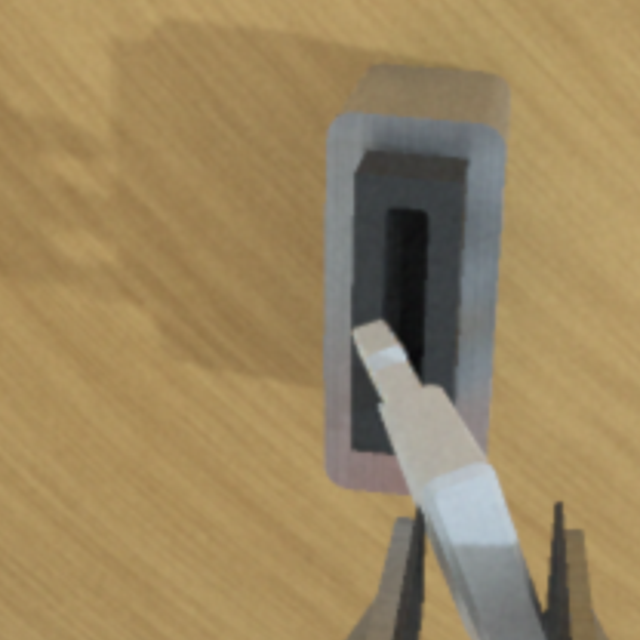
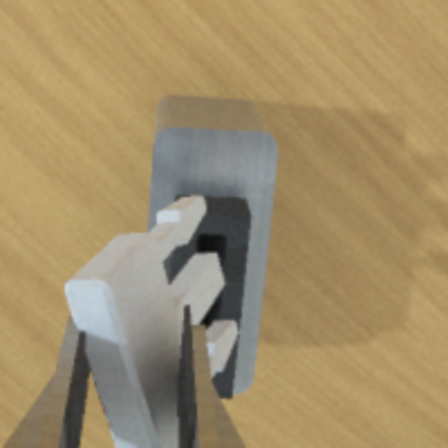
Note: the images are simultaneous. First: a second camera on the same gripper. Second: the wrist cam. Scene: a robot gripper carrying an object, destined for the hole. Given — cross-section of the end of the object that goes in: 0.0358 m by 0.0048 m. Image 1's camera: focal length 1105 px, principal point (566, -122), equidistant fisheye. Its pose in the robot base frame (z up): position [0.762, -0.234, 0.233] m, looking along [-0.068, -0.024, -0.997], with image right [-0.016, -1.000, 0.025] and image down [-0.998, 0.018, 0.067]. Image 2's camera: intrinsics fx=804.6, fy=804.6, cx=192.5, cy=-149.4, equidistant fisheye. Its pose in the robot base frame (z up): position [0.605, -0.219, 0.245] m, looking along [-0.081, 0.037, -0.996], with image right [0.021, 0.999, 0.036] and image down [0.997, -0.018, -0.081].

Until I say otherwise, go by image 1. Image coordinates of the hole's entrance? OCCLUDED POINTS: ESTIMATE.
(403, 325)

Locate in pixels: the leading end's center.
(399, 416)

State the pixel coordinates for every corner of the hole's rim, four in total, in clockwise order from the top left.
(385, 206), (430, 210), (421, 434), (379, 430)

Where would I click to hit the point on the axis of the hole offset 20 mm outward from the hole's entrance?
(385, 394)

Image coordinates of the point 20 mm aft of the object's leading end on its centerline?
(437, 487)

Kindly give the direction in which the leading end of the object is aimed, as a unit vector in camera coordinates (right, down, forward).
[-0.37, -0.03, 0.93]

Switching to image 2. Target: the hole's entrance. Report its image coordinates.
(205, 311)

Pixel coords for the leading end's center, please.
(210, 268)

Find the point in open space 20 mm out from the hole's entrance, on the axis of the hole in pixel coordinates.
(211, 359)

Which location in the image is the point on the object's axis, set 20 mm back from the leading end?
(176, 314)

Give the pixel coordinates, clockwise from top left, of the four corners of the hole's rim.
(197, 233), (227, 234), (213, 383), (184, 382)

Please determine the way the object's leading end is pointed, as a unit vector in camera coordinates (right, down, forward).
[0.31, 0.04, 0.95]

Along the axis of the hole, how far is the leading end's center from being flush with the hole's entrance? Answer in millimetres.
4.8 mm

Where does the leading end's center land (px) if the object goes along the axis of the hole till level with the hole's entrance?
(208, 258)

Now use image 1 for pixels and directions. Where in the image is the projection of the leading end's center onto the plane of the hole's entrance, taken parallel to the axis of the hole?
(403, 400)

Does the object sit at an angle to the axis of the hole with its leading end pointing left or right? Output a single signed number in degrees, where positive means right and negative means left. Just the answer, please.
-19.2

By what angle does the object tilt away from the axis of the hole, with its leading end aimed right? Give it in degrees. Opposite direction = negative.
-19.2

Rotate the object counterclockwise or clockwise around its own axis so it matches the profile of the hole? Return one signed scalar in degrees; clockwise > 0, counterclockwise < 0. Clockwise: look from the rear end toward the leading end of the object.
17.7

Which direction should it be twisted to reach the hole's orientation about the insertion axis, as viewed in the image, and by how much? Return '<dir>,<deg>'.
clockwise,17.7

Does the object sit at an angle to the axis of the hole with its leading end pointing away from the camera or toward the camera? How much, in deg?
7.1° away

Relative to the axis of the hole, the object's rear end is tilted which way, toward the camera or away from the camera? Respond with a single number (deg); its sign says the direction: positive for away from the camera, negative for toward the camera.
-7.1

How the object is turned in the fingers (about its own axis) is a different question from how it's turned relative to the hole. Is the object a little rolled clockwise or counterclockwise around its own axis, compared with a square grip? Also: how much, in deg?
18.4° counterclockwise

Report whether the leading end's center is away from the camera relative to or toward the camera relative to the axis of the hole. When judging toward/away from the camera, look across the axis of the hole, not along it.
Away

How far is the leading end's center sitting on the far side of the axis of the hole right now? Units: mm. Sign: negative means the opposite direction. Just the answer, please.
12.5

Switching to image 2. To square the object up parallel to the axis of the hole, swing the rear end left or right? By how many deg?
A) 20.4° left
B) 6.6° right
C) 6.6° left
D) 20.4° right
D

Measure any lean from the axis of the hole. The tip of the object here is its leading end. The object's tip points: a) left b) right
b
